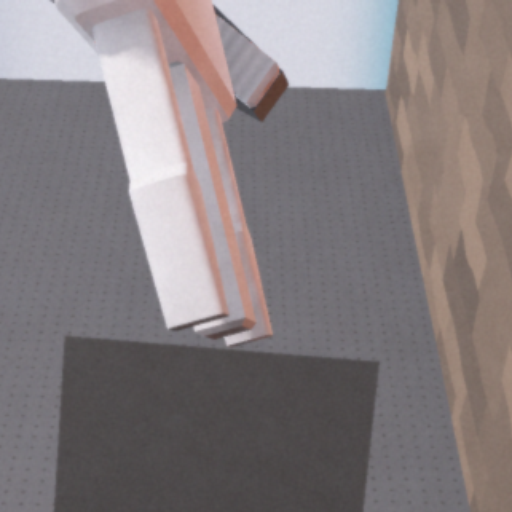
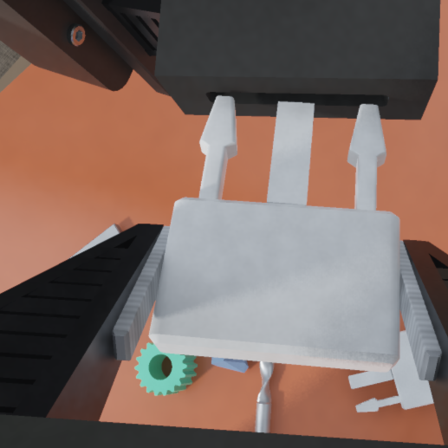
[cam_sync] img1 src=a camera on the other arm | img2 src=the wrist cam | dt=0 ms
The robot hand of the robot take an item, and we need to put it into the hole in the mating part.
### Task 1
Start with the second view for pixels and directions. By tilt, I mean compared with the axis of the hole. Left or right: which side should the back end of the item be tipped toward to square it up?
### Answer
Right
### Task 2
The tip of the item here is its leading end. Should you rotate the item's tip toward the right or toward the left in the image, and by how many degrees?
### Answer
Toward the left, 2°
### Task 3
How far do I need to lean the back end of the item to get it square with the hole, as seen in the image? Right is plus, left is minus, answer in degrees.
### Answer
2°
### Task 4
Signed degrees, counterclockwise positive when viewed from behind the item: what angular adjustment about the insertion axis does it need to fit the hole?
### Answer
+4
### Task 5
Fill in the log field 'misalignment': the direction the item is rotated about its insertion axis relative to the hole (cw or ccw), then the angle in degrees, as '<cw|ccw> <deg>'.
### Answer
cw 4
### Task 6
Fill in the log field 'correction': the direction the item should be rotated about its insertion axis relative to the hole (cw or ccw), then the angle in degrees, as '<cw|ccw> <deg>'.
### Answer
ccw 4
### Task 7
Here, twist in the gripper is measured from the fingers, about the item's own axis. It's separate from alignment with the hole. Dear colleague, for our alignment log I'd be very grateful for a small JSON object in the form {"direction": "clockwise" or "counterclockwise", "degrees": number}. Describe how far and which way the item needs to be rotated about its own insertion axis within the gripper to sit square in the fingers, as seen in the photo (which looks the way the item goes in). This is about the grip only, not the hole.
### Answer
{"direction": "clockwise", "degrees": 2}
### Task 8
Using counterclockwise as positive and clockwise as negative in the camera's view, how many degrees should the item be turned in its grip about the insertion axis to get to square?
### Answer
-2°
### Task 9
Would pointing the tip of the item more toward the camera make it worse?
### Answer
No
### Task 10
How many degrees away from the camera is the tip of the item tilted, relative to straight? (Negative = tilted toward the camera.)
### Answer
19°
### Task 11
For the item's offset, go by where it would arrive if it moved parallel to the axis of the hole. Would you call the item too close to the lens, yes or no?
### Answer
Yes
